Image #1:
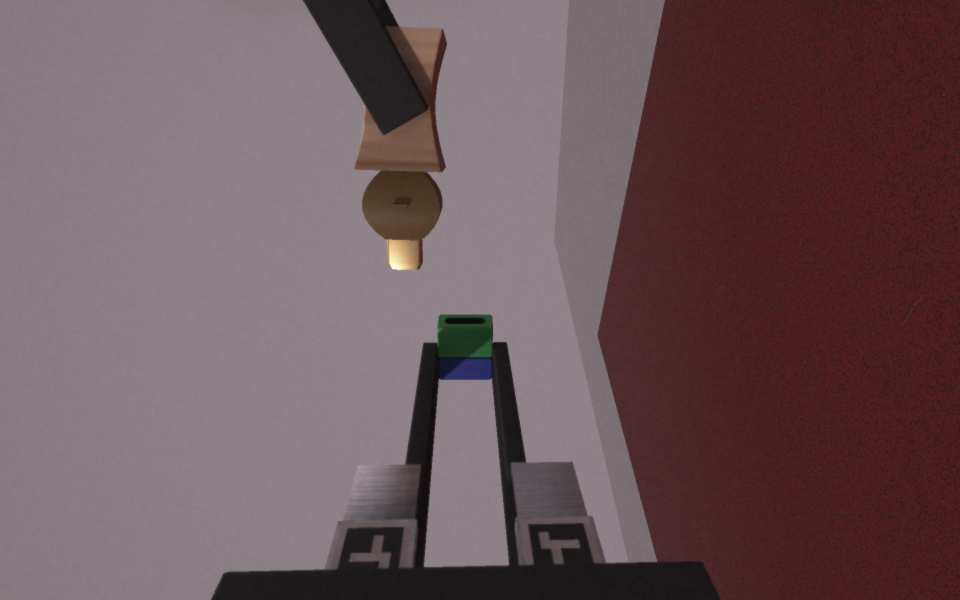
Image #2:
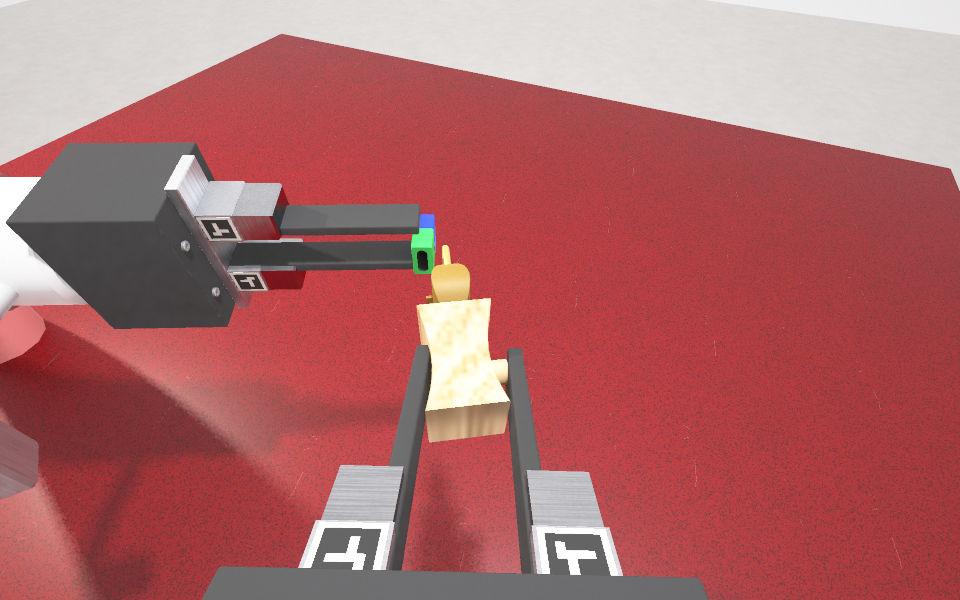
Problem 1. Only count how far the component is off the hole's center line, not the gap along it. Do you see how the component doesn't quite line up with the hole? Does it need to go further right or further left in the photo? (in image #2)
It needs to go further left.
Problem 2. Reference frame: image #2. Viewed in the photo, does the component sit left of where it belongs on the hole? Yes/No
No
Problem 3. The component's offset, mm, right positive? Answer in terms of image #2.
10.3 mm
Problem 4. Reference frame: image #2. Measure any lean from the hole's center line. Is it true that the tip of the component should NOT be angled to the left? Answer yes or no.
yes
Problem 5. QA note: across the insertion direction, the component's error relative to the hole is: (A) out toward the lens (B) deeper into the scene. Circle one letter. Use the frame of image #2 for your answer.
A
